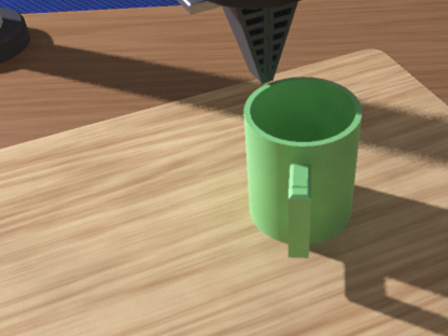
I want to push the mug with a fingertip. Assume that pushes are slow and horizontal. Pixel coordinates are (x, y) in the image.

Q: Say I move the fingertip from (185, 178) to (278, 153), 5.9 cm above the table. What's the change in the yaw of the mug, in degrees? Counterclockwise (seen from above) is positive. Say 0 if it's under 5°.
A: 0
